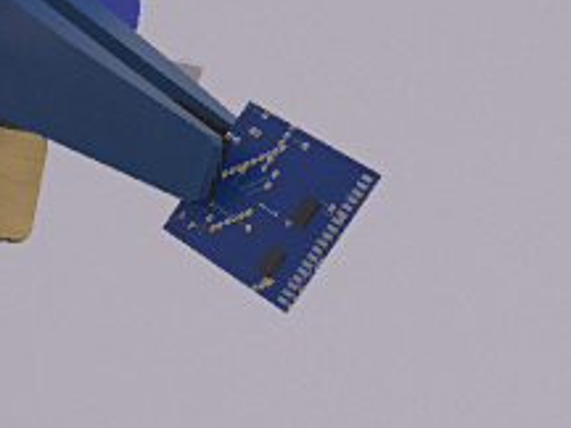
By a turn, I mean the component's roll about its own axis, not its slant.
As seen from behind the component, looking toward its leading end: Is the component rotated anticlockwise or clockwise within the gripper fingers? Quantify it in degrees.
Anticlockwise, 22°
